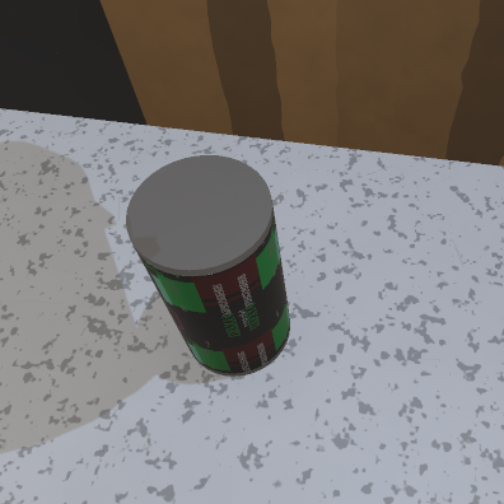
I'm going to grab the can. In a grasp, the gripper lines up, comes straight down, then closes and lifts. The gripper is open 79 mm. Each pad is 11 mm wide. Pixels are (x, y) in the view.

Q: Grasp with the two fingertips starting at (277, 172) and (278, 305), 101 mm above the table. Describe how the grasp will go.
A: It slips out as the fingers close.
